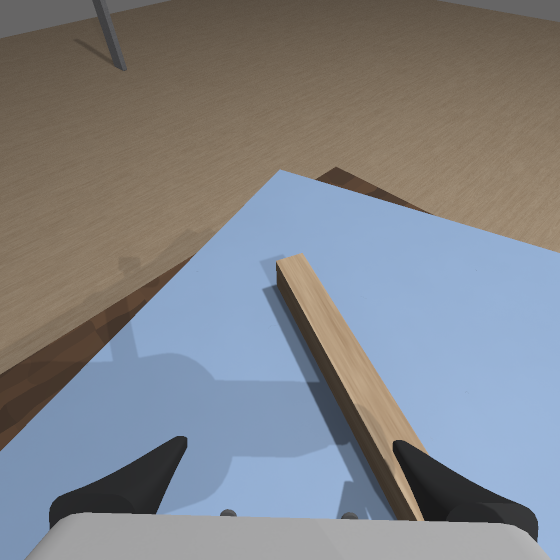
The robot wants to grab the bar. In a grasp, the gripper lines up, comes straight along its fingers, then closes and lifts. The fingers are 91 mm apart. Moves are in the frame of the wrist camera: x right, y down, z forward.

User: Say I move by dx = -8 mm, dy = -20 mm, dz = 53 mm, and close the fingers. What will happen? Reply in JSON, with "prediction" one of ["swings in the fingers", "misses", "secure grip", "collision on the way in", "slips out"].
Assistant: {"prediction": "collision on the way in"}
